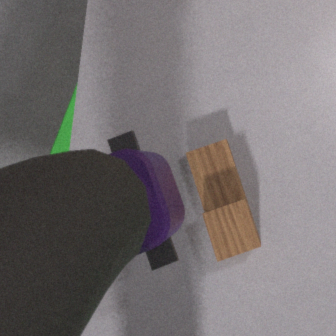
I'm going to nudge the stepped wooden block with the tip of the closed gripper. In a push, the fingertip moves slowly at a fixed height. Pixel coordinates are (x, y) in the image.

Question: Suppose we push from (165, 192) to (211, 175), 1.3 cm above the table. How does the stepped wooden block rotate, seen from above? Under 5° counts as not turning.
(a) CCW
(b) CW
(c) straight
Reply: b
